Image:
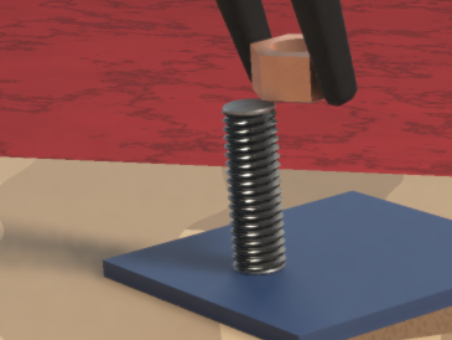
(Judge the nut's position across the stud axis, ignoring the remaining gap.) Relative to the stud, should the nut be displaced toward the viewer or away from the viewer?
Toward the viewer
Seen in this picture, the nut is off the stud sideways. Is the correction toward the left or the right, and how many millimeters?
Toward the left, 11.3 mm
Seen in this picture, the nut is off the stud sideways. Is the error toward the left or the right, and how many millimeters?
Toward the right, 11.3 mm
